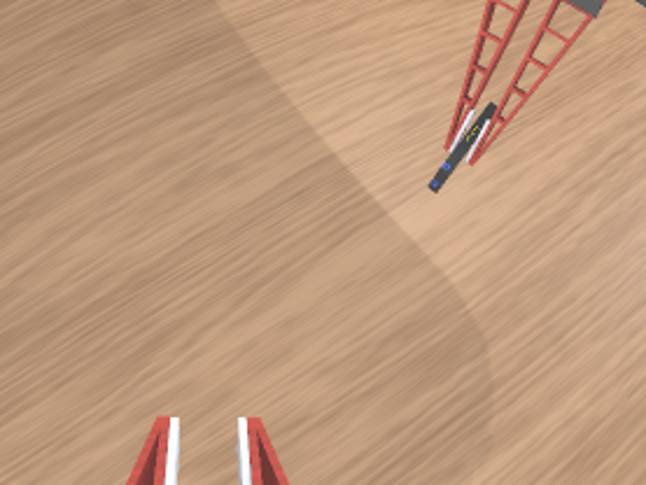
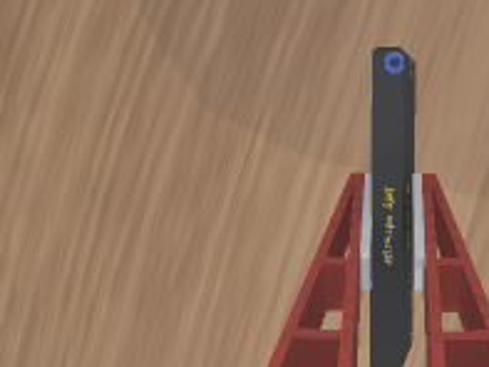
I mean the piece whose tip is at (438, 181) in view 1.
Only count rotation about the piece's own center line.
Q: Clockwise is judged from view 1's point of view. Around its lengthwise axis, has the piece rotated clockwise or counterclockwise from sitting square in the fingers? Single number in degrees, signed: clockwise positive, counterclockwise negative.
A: 8.3
